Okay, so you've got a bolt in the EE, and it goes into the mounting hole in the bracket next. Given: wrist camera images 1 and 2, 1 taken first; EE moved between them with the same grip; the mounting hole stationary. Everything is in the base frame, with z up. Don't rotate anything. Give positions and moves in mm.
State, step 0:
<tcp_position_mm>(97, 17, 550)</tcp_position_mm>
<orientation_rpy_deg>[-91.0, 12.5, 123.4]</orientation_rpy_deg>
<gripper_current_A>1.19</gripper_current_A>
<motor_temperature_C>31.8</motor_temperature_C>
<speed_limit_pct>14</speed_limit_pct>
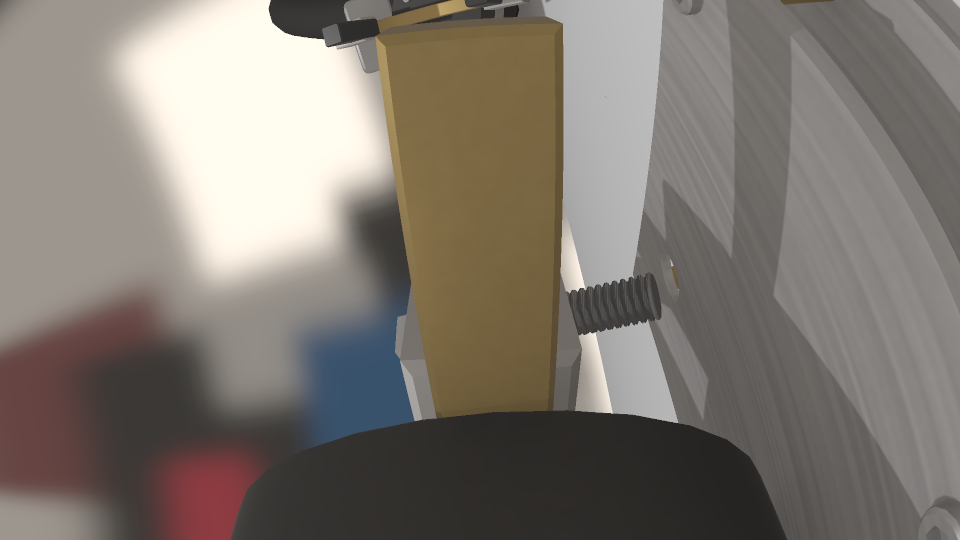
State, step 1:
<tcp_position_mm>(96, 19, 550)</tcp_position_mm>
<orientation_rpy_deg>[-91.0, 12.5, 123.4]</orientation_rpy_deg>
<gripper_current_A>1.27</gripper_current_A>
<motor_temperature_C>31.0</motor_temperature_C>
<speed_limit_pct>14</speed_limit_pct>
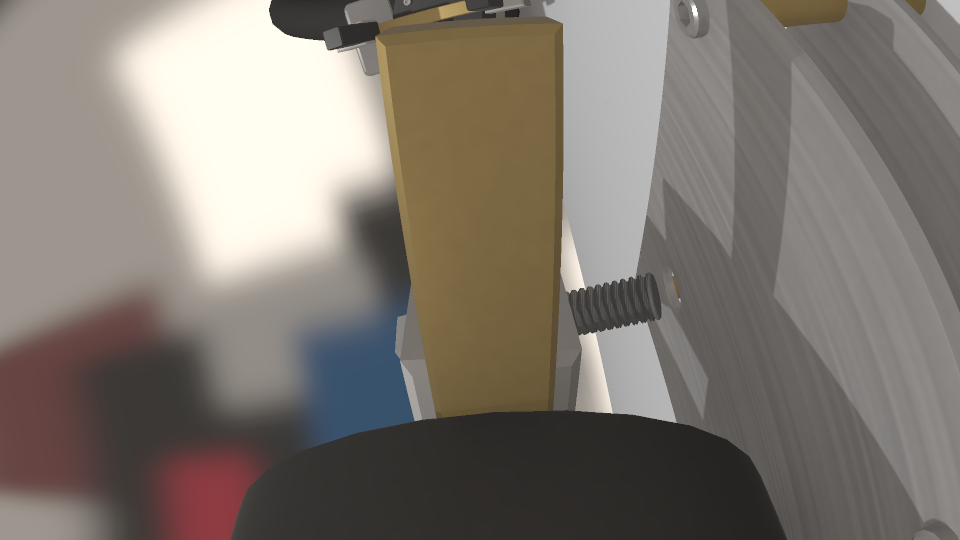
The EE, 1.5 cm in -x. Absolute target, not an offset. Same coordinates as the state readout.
(81, 19, 550)
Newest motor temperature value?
31.0 C
